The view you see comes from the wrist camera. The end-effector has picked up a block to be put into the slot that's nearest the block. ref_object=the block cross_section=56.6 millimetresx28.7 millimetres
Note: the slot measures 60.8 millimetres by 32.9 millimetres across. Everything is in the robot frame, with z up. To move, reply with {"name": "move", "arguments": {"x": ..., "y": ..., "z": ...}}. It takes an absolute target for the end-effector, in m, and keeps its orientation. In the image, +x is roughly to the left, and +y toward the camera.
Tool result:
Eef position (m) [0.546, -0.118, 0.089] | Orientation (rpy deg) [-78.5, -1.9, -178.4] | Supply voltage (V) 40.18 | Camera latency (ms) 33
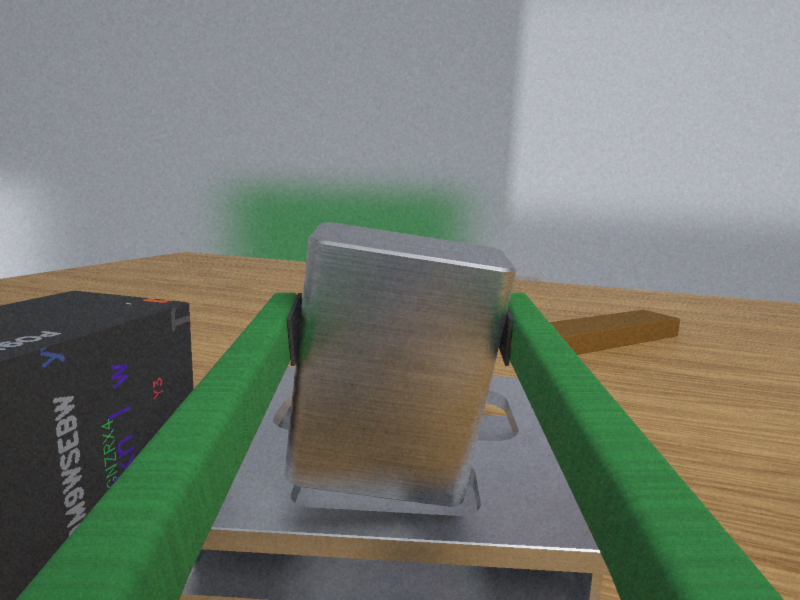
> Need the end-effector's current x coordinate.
0.546
